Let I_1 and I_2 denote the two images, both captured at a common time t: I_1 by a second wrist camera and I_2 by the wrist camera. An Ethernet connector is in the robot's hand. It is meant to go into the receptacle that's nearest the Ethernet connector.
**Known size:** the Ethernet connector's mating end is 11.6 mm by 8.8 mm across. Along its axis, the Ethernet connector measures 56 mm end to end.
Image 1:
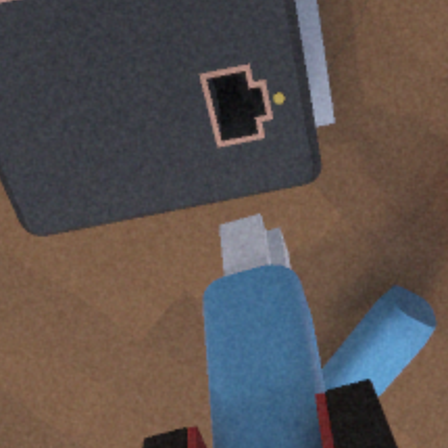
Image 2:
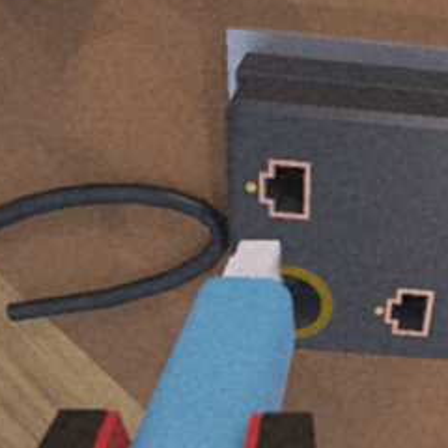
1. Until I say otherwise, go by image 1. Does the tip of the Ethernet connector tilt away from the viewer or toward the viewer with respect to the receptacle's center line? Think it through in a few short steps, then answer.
Tip at (250, 248)
30 mm back along its center line: (267, 380)
If it were straight, that would be at (263, 374)
The difference has a component of 6.5 px away from the viewer
At about 5.5 px/mm, that's 6.5 / 5.5 = 1.2 mm
Its rear end leans asin(1.2 / 30) = 2° that way, so its tip points toward the viewer
So: toward
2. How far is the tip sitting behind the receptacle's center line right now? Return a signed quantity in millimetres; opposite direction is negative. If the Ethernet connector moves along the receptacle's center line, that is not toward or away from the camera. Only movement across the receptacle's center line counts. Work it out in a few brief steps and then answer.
Image 1: tip at (250, 248), receptacle at (233, 106)
Image 2: tip at (263, 268), receptacle at (289, 190)
Let g be the gap along the axis, d the offset away from image 1's camera, and s the offset to the right in image 1
s ≈ 0.6 mm
In image 1 it looks 20.8 mm out along the axis: 0.43 g + 0.9 d = 20.8
In image 2 it looks 14.7 mm out along the axis: 0.46 g - 0.88 d + 0.08 s = 14.7
Solving: g = 39.7 mm, d = 4.1 mm
So: 4.1
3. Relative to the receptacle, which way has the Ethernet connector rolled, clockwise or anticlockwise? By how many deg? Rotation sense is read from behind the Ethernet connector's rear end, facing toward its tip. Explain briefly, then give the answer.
Across its tip, its midline runs from (224, 255) to (277, 240)
Matched to the receptacle, that would run from (223, 253) to (277, 242)
So it's rolled about 5° anticlockwise
So: anticlockwise, 5 degrees
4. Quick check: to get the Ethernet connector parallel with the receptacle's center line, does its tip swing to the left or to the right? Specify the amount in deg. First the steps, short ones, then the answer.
Tip at (250, 248)
30 mm back along its center line: (267, 380)
If it were straight, that would be at (263, 374)
The difference has a component of 3.7 px to the right
At about 7.29 px/mm, that's 3.7 / 7.29 = 0.5 mm
Its rear end leans asin(0.5 / 30) = 1° that way, so its tip points to the left
So: right, 1 degree
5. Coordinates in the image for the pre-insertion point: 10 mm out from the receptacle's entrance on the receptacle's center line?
(235, 133)
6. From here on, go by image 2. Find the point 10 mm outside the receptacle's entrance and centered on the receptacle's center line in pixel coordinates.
(283, 210)
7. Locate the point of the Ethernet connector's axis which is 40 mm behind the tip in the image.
(213, 426)
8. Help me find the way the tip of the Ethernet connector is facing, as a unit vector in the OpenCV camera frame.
[0.00, -0.55, 0.84]
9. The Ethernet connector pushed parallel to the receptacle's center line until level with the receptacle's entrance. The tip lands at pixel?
(289, 173)
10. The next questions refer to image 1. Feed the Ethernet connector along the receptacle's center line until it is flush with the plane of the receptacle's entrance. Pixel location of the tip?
(238, 128)
